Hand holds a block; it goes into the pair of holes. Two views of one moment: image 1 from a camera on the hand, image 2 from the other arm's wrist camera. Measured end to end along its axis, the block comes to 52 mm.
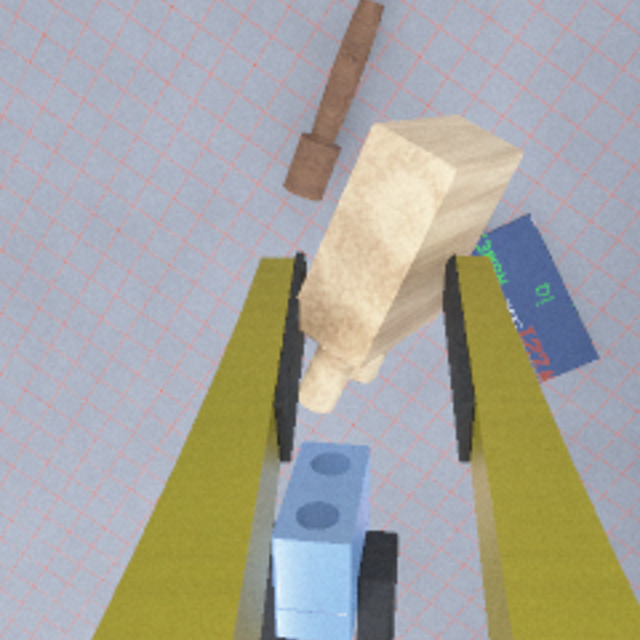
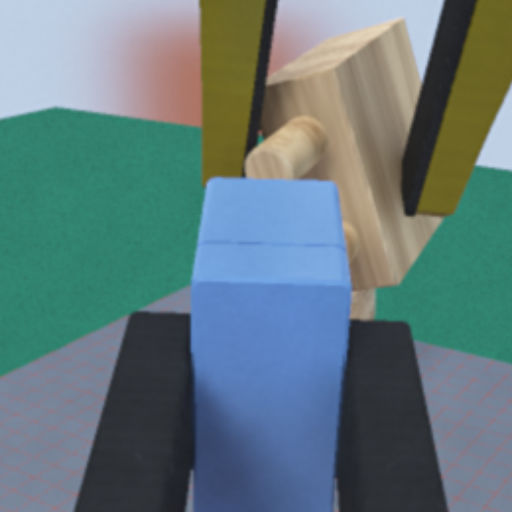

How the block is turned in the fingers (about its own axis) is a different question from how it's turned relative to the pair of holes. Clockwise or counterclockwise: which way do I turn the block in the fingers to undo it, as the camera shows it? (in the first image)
counterclockwise
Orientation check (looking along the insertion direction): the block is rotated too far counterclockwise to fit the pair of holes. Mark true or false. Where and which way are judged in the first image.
False
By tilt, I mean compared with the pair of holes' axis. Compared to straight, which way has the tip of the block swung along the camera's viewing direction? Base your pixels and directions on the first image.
Away from the camera
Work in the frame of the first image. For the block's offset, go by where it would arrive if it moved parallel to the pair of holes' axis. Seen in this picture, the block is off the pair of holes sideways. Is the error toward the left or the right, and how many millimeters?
Toward the right, 2.3 mm
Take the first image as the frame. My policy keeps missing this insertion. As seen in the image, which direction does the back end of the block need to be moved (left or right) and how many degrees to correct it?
Left, 22 degrees
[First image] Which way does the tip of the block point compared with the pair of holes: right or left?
Left
